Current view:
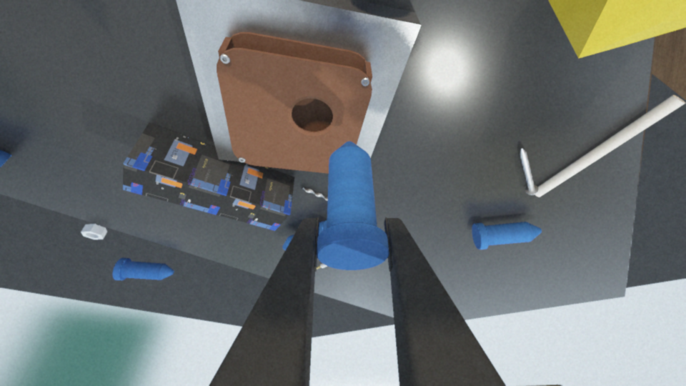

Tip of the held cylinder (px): (349, 144)
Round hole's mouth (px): (312, 117)
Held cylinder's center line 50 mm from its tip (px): (351, 216)
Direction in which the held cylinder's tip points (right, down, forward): [-0.01, -0.79, 0.61]
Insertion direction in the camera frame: [-0.01, -0.81, 0.59]
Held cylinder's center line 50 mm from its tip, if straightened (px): (352, 217)
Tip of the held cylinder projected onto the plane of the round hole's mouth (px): (348, 131)
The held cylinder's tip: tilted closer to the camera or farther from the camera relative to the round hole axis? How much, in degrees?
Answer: Farther, 1.2 degrees
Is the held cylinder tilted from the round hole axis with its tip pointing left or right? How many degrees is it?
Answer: Right, 0.4 degrees
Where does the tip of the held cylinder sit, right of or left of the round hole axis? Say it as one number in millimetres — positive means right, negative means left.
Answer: 22.0
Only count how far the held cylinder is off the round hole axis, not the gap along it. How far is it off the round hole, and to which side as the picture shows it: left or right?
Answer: 22.0 mm to the right
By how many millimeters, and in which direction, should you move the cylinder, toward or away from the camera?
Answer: 9.5 mm toward the camera
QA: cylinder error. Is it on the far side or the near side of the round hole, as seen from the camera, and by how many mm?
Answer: Far side, 9.5 mm
